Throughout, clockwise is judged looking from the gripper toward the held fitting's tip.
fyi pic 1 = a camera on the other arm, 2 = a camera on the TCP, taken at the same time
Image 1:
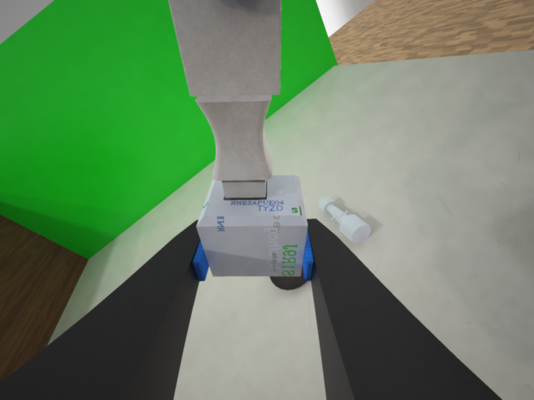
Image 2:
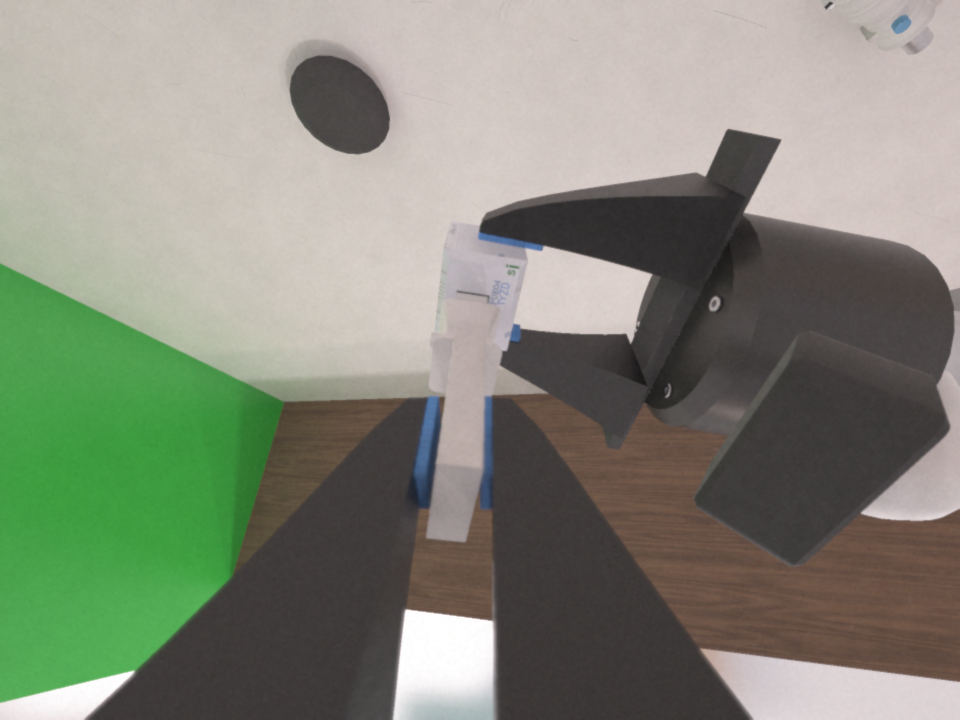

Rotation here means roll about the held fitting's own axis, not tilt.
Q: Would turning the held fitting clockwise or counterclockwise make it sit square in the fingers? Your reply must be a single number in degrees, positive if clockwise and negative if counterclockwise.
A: -10

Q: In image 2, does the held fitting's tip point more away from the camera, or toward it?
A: away

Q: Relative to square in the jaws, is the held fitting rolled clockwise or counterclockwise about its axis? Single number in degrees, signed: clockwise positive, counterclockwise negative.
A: 10
